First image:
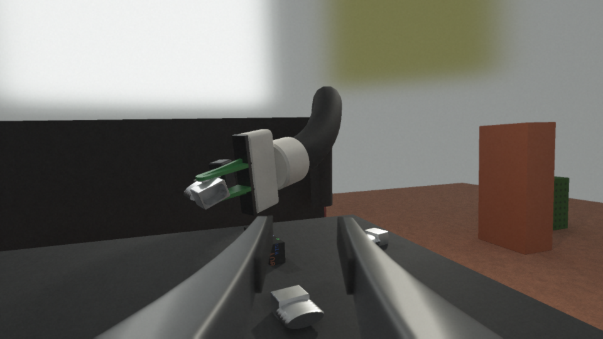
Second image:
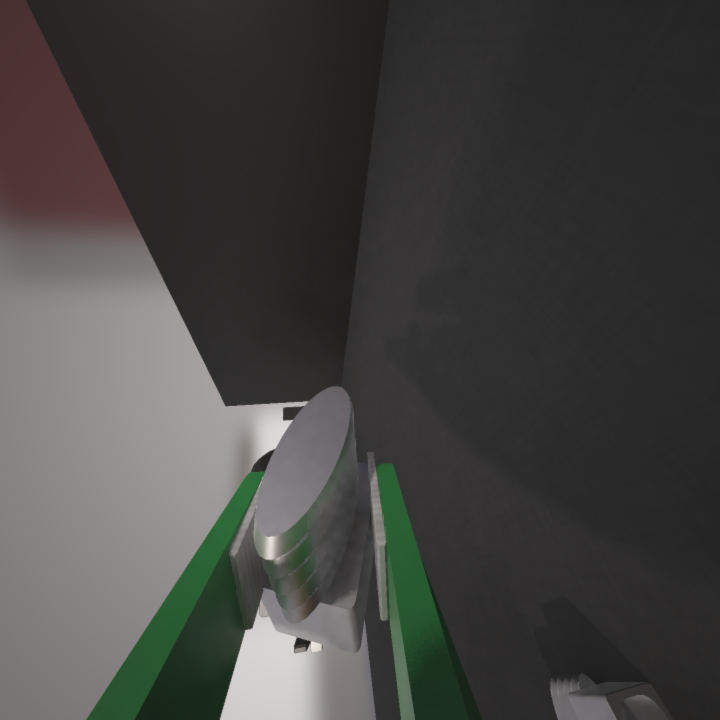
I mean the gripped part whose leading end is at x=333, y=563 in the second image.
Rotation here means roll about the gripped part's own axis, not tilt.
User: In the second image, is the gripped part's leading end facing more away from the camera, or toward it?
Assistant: away
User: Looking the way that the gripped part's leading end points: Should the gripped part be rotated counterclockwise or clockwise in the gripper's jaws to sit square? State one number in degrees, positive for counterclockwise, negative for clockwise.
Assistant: 14
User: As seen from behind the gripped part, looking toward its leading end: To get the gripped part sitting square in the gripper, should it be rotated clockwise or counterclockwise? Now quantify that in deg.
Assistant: counterclockwise, 14°
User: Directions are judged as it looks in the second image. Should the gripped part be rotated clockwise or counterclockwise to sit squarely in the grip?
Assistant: counterclockwise
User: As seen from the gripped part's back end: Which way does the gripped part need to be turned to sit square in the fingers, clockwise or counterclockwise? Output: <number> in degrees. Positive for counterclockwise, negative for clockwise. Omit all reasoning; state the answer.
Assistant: 14
